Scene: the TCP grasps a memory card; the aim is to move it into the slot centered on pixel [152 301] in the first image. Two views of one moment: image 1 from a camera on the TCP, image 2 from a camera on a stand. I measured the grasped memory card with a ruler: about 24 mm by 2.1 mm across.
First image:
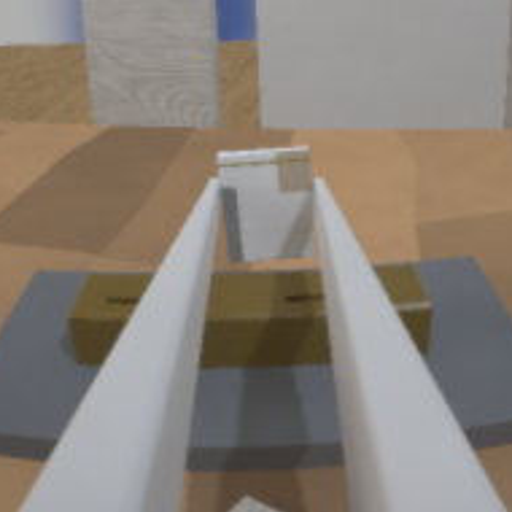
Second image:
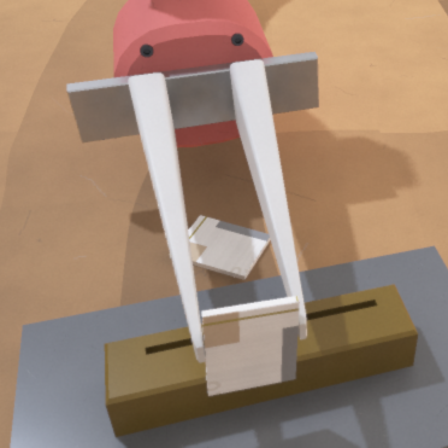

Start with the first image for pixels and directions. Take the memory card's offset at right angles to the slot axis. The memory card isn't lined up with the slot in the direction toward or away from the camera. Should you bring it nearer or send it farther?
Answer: Nearer

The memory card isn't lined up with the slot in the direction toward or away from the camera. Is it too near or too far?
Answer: Too far

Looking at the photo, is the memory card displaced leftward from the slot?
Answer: No

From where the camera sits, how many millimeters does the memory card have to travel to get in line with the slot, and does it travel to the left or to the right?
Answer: 32.7 mm, to the left

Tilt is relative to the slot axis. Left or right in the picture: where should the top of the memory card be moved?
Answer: Right
